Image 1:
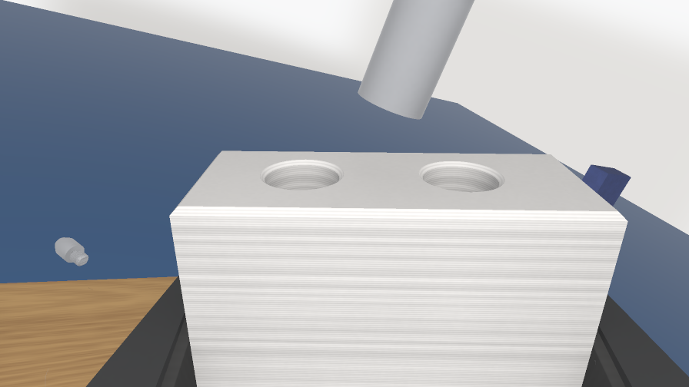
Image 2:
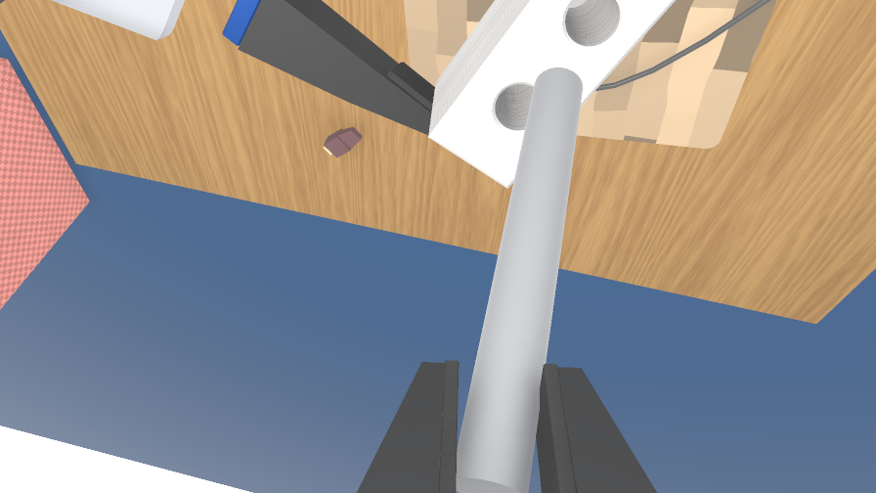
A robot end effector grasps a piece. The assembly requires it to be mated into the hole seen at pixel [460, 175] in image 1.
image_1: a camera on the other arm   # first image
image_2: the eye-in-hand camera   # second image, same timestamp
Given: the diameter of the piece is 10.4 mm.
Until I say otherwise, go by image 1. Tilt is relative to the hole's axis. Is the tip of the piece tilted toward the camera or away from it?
toward
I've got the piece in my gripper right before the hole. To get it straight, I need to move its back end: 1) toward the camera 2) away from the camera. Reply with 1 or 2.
1
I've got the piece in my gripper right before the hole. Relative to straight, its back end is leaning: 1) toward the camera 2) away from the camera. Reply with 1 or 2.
2
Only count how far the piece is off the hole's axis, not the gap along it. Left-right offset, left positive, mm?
11.8 mm
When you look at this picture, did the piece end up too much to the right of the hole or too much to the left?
left
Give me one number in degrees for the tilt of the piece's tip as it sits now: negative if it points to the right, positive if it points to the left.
+20°
